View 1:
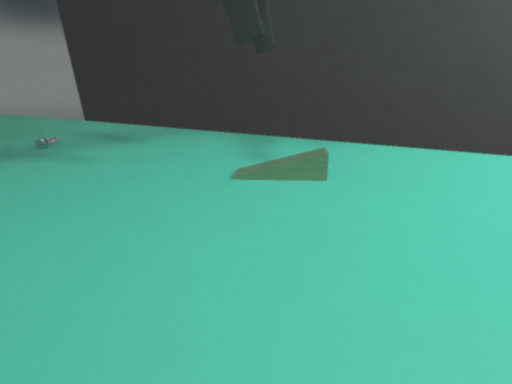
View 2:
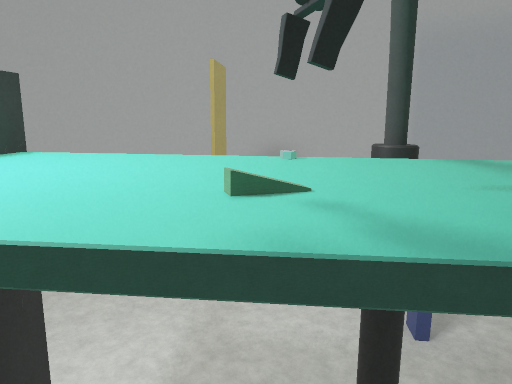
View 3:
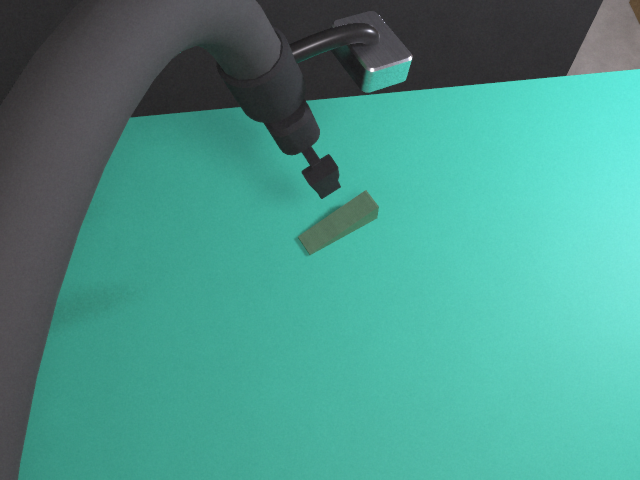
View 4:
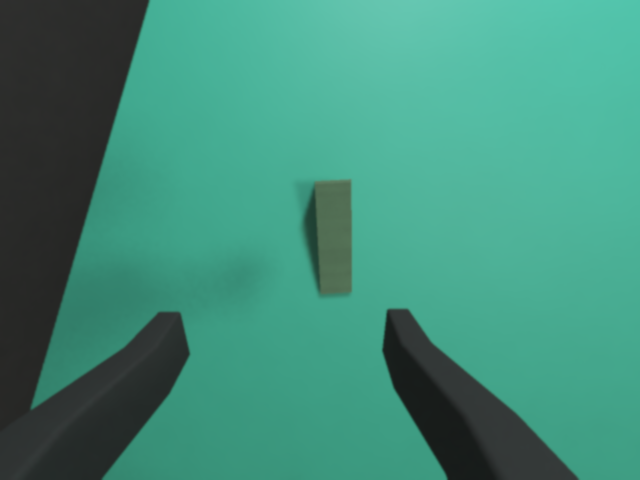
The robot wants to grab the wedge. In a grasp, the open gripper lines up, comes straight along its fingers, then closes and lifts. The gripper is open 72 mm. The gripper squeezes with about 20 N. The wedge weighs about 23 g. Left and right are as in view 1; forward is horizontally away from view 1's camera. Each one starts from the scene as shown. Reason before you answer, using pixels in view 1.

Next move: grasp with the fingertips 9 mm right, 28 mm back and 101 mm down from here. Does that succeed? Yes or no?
Open fingertips: (267, 180) and (277, 156)
Their height above the table: 8 mm
Way in: clear.
The fingers overlap it by 4 mm from their tips.
Width at the pads: 23 mm
Once gripped, the pads press on it head-on.
Weight: about 23 g
Center of mass: (291, 167)
The pads can hold that.
Answer: Yes

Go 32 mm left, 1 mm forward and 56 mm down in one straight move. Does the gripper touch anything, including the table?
Path of the gripper's tip: (259, 45) to (227, 113)
Height above the table: 109 mm to 53 mm
Nothing is in the way.
Answer: No.
